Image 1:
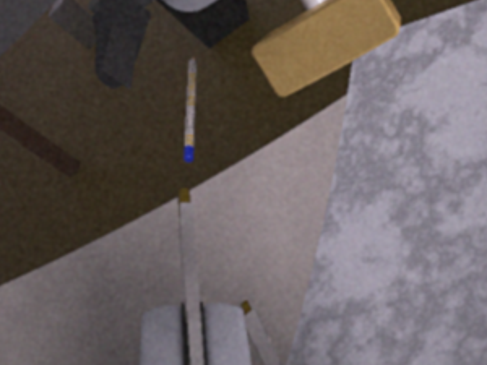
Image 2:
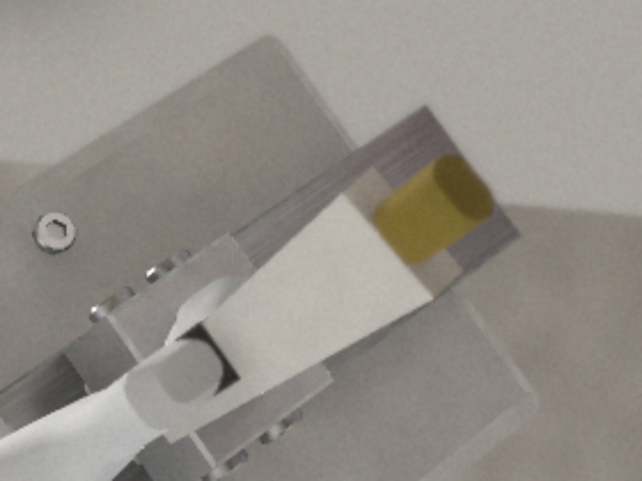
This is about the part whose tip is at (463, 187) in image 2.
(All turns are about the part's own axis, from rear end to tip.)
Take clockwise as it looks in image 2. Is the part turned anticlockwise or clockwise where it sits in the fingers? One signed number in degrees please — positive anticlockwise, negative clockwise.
6
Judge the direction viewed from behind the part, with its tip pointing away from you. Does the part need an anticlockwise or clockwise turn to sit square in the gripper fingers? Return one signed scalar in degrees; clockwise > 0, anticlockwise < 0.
-6
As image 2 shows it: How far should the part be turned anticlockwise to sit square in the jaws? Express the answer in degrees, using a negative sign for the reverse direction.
-6
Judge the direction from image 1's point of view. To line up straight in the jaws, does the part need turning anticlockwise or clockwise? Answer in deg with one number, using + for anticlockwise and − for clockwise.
6
